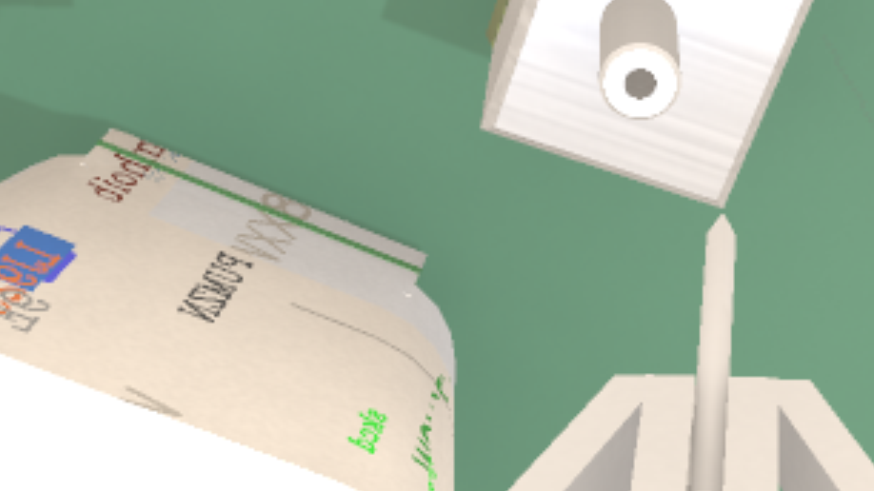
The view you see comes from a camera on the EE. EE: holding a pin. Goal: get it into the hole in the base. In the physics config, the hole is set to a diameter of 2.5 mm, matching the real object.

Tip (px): (722, 216)
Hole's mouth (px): (640, 83)
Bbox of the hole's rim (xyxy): [623, 68, 656, 99]
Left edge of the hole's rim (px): (623, 85)
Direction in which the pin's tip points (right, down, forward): [0.04, -0.57, 0.82]
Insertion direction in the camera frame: [-0.04, -0.53, 0.85]
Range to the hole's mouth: 13.6 cm
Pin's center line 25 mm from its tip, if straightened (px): (746, 435)
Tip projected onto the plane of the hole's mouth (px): (707, 75)
